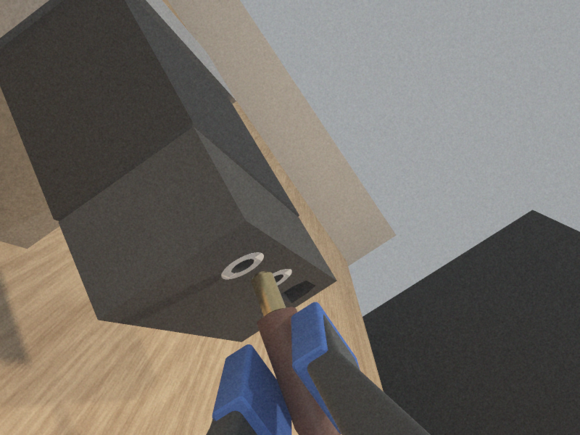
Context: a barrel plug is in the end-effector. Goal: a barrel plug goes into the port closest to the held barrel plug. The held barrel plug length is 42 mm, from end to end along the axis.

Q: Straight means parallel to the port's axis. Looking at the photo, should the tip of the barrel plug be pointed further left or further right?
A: It should be pointed further left.
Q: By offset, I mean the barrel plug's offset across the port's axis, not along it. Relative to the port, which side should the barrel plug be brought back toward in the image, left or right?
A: Left
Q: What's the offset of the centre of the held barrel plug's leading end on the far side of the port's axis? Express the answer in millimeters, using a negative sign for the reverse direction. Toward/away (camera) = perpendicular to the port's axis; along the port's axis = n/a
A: 0
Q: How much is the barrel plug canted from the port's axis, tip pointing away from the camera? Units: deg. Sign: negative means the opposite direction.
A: 2
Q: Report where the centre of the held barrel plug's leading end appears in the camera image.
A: [260, 274]
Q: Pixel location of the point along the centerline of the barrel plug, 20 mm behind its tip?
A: [290, 353]
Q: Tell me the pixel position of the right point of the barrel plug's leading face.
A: [268, 271]
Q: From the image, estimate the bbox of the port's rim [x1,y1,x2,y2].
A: [231, 258, 254, 273]
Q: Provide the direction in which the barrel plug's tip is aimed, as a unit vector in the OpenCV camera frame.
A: [-0.36, -0.84, 0.41]
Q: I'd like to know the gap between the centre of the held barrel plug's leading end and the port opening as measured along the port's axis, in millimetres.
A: 4
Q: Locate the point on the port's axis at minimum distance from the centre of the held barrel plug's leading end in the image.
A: [250, 280]
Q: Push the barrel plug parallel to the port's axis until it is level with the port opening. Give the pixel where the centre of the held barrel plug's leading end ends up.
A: [252, 260]
